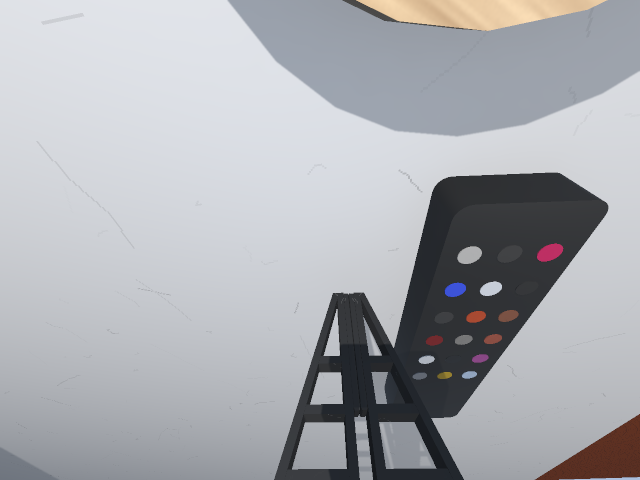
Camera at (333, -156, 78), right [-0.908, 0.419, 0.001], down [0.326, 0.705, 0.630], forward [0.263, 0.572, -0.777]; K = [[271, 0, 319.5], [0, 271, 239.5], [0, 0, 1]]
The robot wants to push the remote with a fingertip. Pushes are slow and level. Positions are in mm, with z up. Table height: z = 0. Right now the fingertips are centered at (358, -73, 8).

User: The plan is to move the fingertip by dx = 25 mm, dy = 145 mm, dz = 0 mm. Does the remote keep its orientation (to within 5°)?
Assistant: Yes

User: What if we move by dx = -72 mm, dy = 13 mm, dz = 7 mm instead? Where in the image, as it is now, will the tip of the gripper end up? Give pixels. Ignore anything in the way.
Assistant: (563, 277)

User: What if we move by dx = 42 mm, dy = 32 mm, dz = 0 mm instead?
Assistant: (293, 357)

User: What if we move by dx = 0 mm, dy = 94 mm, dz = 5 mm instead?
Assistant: (406, 398)
